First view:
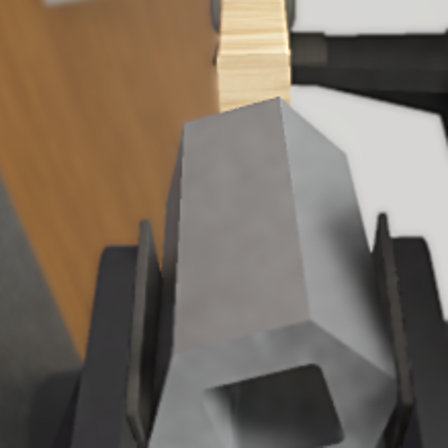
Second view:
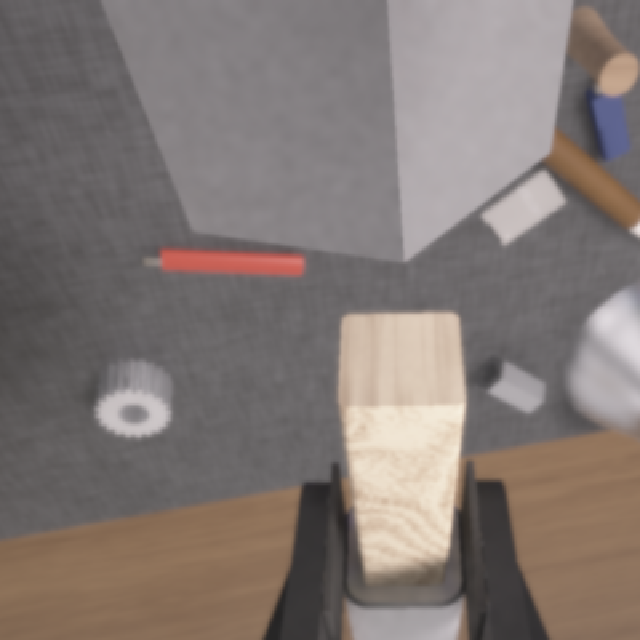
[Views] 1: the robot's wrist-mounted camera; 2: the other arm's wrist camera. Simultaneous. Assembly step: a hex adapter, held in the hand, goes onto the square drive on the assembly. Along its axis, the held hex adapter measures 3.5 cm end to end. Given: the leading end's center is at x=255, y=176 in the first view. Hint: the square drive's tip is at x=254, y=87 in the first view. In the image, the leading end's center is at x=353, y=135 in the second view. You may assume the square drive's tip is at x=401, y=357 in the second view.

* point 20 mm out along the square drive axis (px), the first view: x=255, y=163
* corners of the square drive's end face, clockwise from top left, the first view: x=216, y=54, x=289, y=52, x=290, y=118, x=220, y=120
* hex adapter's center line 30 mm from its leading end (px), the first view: x=270, y=369
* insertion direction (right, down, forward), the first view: [-0.03, -0.52, 0.85]
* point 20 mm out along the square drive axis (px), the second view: x=397, y=111
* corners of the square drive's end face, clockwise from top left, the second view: x=342, y=314, x=458, y=312, x=466, y=405, x=337, y=407
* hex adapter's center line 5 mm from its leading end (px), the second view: x=341, y=42
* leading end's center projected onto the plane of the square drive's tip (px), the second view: x=369, y=357
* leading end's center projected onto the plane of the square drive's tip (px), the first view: x=254, y=104
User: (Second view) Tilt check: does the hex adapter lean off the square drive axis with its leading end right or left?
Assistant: right
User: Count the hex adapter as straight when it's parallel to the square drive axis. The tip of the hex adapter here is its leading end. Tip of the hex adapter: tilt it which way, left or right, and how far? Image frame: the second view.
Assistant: 3° to the left
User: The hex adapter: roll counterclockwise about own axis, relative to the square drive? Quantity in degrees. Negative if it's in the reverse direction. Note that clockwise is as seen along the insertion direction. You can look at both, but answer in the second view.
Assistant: 14
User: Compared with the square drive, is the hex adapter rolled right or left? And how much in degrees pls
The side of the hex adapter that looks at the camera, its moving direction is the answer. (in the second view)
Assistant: right, 14 deg
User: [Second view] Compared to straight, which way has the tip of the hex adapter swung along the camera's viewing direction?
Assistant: Away from the camera
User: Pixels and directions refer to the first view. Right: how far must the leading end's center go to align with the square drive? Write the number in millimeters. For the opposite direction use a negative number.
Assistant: 0
